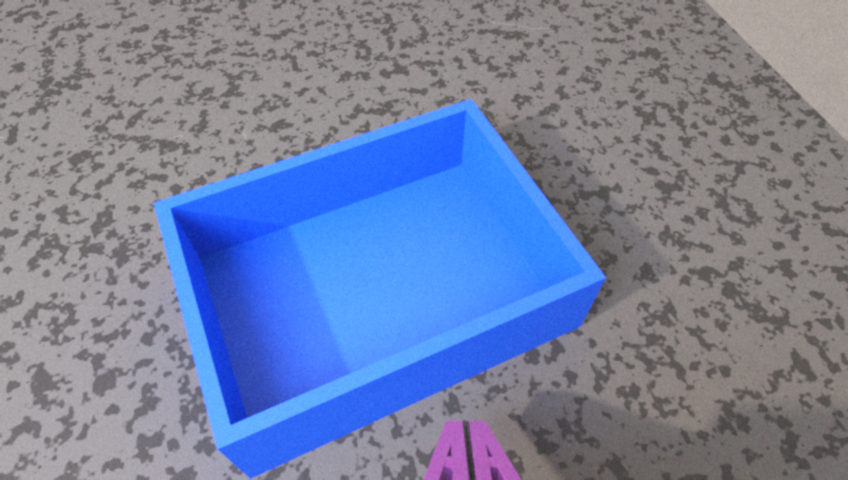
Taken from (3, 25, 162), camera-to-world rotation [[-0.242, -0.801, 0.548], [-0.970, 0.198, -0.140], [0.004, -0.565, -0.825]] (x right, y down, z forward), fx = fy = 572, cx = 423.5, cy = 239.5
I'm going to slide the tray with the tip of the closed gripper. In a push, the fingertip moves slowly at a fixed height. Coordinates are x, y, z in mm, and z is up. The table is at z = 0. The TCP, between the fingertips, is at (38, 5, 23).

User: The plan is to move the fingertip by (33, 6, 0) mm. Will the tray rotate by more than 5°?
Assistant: No.
